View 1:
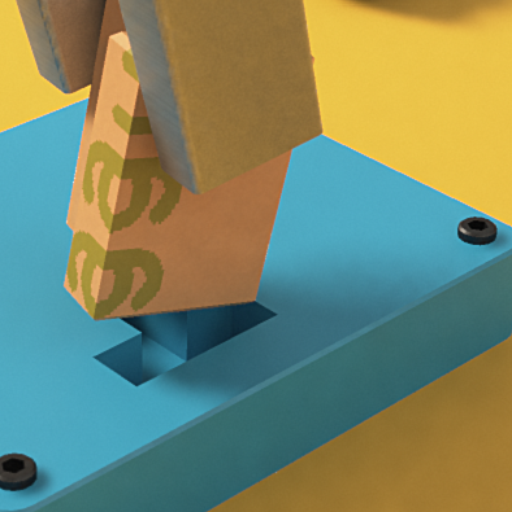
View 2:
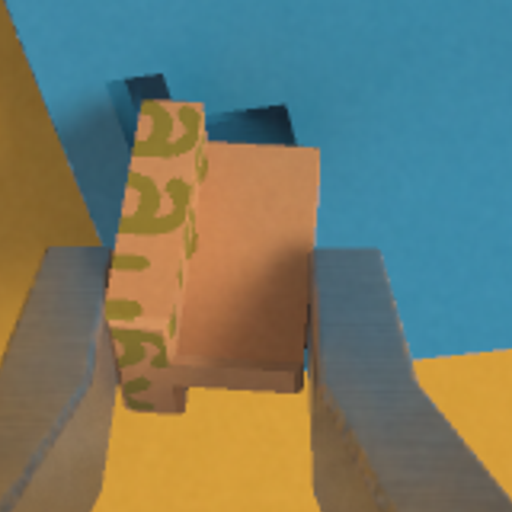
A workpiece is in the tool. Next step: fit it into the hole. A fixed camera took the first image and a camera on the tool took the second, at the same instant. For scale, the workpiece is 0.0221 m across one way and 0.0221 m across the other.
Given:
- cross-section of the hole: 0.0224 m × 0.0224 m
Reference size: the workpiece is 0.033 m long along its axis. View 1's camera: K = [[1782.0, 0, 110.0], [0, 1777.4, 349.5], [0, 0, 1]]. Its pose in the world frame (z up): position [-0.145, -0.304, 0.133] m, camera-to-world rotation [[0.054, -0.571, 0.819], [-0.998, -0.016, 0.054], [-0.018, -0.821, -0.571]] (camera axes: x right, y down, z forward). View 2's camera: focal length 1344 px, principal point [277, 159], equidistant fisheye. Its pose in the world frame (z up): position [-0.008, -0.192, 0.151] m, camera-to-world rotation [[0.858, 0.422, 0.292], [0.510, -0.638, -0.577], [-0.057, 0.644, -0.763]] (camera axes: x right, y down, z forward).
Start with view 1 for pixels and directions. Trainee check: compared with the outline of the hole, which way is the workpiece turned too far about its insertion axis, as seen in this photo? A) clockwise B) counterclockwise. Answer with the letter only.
A
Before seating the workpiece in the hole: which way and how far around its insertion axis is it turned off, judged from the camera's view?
clockwise 12°
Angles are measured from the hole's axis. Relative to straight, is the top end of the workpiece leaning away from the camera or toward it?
It leans 4 degrees away from the camera.
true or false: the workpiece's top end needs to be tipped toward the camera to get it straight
true
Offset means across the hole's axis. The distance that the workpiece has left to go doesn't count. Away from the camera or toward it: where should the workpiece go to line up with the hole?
Toward it
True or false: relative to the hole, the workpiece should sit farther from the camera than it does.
False
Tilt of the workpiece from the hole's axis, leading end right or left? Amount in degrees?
left, 11°
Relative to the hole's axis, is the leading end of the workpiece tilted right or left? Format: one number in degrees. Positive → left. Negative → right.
11
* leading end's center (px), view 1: [130, 270]
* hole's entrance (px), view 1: [146, 310]
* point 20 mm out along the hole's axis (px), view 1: [145, 164]
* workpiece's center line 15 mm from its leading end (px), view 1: [153, 158]
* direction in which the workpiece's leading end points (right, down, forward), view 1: [-0.17, 0.85, 0.50]
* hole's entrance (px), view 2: [208, 136]
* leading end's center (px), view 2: [235, 155]
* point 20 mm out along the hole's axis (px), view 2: [193, 241]
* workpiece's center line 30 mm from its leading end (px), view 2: [209, 356]
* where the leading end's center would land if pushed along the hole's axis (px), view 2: [237, 137]
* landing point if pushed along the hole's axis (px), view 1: [130, 295]
